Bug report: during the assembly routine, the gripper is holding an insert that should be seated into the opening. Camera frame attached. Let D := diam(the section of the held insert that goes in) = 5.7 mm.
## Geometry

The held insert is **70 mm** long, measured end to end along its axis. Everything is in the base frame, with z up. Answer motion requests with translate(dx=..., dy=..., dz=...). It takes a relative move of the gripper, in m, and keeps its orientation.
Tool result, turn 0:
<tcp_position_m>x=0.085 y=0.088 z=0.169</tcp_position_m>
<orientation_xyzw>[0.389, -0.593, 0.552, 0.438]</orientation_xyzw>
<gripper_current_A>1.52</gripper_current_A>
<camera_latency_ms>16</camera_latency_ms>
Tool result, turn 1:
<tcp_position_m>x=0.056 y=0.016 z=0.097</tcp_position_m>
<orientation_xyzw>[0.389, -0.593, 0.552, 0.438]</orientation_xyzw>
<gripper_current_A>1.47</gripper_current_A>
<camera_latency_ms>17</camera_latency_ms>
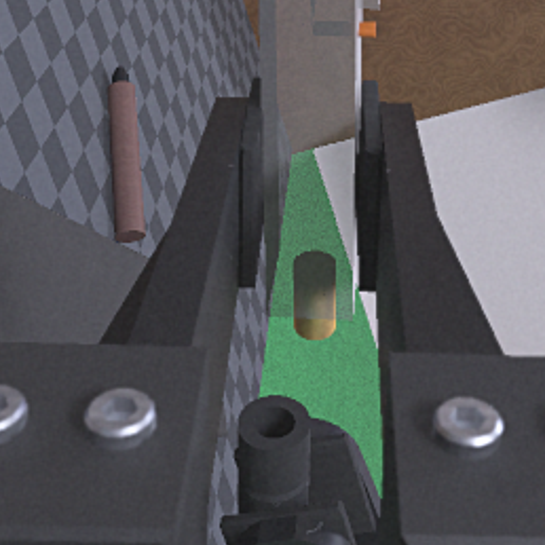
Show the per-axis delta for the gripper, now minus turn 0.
x=-0.029 y=-0.072 z=-0.072

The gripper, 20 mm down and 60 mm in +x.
translate(dx=0.060, dy=0.000, dz=-0.020)
